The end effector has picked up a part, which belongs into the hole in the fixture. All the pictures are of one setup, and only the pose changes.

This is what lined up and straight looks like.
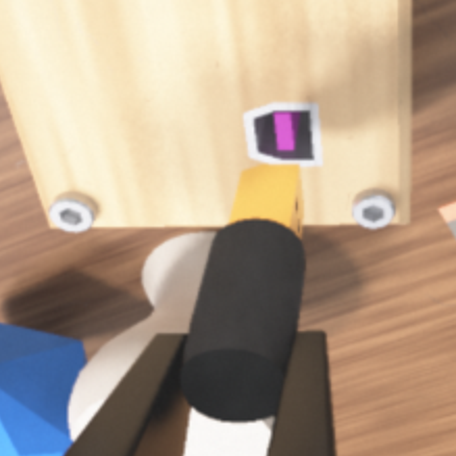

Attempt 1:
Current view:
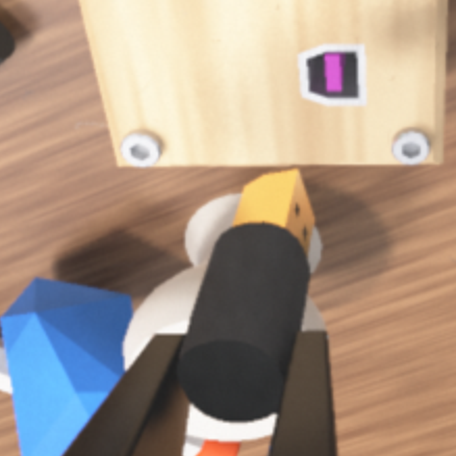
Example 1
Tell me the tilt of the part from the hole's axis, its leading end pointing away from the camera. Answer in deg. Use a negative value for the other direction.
2
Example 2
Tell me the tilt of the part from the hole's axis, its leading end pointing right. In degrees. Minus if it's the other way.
2
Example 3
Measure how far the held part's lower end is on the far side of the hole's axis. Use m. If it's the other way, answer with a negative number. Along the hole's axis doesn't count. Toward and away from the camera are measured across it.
0.0038
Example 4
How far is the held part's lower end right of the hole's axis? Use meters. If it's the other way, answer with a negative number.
-0.0045
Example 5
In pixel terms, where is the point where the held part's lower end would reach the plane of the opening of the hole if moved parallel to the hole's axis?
(300, 91)

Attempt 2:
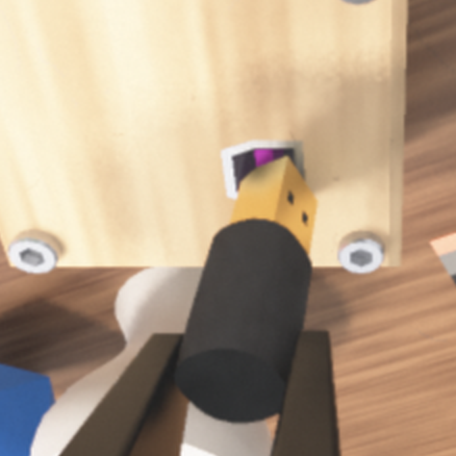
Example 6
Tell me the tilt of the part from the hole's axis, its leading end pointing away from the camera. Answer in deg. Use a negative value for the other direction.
0
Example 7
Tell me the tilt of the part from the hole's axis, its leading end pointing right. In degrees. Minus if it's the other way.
1
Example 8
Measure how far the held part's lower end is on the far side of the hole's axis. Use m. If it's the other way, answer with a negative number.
0.0008
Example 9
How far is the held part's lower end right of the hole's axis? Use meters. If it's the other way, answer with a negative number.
0.0019
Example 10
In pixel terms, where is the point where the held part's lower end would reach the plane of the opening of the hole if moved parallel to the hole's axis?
(279, 181)

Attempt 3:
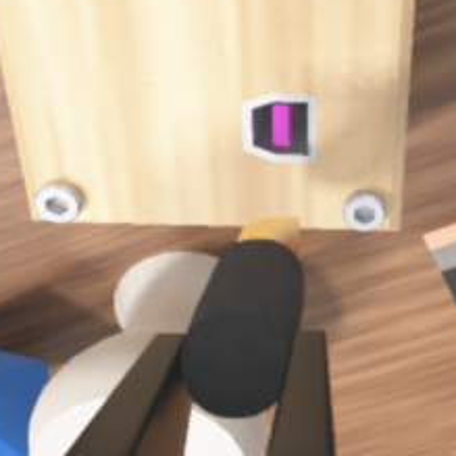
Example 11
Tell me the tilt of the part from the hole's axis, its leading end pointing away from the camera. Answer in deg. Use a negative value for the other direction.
16
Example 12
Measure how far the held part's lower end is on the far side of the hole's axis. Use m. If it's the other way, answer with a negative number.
0.0107
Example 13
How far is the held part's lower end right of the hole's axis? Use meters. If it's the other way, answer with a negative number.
0.0025
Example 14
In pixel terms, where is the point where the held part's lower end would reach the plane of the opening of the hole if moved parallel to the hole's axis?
(283, 193)

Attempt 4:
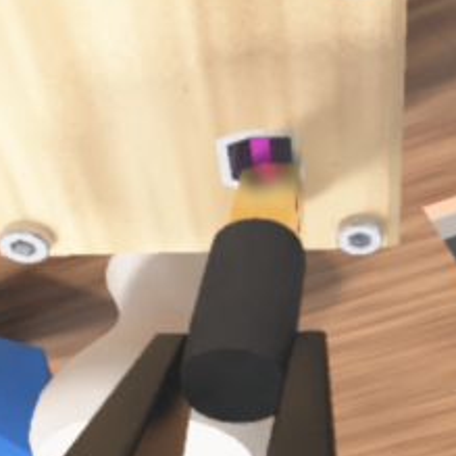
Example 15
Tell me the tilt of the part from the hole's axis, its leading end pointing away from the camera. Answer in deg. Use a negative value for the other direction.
4
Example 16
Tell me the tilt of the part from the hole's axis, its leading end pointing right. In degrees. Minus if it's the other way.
3
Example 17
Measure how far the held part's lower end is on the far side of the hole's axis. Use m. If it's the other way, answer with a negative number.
0.0036
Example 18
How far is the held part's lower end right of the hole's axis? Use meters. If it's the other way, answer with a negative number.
0.0019
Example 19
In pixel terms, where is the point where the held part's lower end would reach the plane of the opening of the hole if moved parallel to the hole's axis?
(273, 183)

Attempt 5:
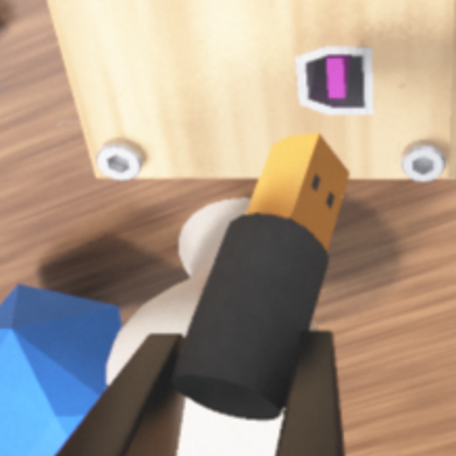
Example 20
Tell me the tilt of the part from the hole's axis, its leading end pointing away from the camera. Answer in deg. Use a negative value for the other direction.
-19
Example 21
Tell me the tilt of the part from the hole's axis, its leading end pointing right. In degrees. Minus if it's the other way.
7
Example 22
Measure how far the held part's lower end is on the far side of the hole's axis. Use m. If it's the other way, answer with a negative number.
0.0011
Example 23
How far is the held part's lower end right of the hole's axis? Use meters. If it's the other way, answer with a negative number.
-0.0016
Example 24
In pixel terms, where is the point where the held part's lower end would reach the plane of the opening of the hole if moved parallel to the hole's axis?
(322, 86)

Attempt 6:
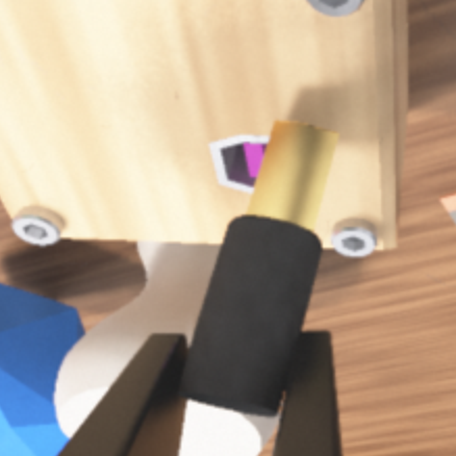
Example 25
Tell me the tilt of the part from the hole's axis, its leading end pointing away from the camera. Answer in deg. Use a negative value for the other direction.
-20
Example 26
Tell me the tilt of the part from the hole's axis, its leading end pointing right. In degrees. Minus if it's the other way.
3
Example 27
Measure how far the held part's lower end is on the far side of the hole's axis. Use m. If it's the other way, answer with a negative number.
-0.0104
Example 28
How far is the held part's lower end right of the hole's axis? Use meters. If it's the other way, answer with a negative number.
0.0049
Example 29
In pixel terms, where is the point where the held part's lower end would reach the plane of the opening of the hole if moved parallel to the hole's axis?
(307, 118)

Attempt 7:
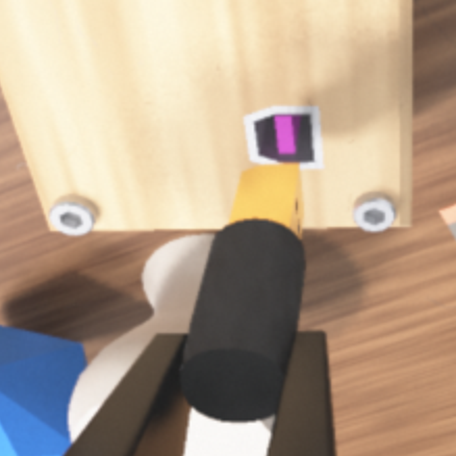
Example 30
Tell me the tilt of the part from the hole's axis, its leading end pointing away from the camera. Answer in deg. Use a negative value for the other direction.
0
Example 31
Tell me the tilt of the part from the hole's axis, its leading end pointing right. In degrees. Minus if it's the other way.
0
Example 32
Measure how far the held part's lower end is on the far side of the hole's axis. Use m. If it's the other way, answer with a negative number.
0.0000
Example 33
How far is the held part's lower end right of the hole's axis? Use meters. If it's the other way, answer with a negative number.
-0.0002
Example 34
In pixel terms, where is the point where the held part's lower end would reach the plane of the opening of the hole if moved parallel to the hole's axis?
(283, 138)
